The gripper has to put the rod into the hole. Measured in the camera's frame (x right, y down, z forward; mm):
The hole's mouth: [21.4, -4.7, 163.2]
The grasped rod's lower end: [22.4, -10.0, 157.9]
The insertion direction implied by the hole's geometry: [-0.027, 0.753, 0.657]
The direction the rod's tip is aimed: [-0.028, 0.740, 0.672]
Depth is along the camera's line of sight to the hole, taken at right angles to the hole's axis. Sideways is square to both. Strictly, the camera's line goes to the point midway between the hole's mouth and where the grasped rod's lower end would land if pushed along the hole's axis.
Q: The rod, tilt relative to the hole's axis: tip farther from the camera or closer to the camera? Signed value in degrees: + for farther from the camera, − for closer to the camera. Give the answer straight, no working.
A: 1
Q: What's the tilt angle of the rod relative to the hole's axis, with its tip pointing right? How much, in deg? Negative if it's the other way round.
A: 0
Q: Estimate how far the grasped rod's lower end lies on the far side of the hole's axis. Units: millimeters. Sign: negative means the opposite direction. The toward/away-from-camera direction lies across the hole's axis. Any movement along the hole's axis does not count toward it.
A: -0.4
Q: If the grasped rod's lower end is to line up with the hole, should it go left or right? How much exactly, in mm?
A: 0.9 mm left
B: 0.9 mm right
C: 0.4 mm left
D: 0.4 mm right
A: A
